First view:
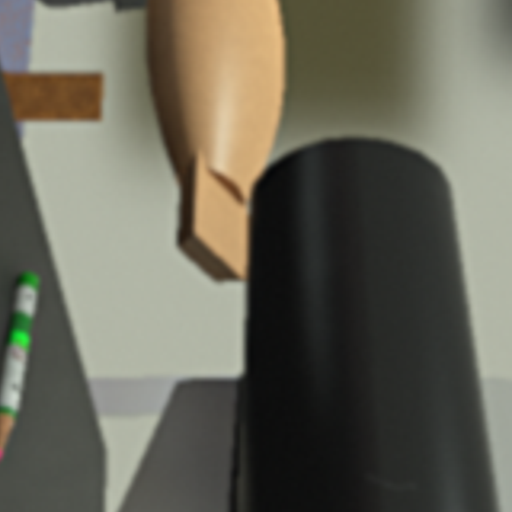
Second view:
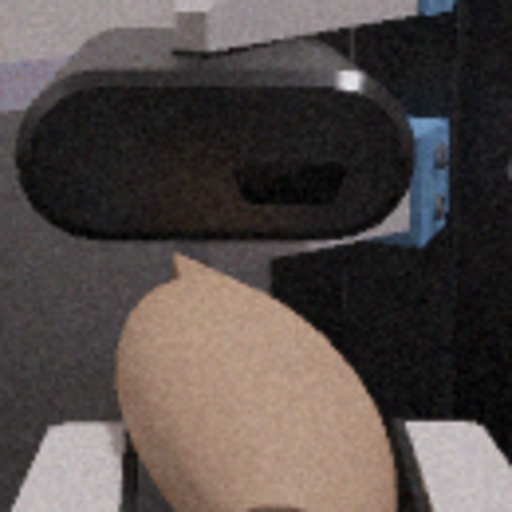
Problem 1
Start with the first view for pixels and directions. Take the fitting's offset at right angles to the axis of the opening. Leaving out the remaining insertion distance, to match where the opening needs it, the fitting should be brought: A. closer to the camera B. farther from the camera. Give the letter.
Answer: A
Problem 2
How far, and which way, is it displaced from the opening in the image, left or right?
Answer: 9 mm left
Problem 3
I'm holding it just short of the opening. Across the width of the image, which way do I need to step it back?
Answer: To the right.
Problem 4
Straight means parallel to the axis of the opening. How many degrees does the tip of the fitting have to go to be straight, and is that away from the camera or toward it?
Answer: 4°, toward the camera
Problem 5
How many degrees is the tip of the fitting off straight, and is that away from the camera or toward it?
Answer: 4°, away from the camera
